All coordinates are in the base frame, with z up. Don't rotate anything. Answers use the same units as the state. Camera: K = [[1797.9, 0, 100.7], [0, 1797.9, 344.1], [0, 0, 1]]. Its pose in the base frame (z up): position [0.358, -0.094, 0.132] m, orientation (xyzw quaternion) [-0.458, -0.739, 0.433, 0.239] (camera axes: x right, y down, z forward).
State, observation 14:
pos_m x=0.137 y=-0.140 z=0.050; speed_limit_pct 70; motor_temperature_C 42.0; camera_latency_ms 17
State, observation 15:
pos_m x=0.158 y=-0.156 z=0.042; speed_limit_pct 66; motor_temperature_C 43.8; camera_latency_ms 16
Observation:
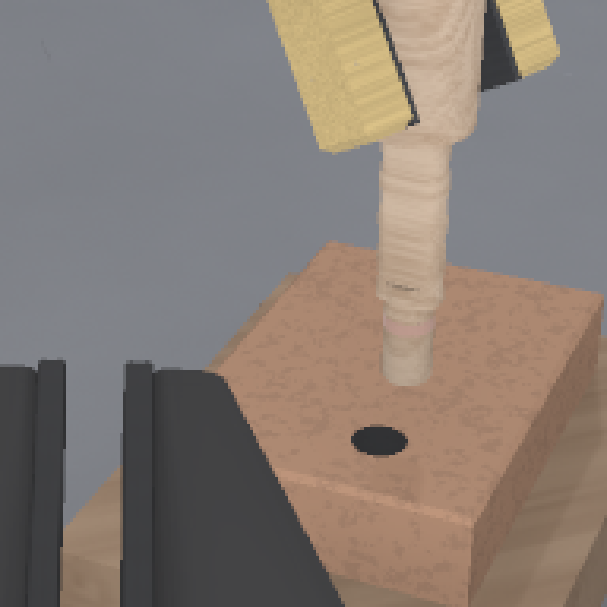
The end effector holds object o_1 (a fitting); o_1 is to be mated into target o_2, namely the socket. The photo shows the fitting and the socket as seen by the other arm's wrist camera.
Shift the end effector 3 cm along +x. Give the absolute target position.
x=0.188 y=-0.156 z=0.042
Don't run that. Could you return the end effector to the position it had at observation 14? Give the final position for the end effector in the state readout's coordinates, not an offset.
x=0.137 y=-0.140 z=0.050
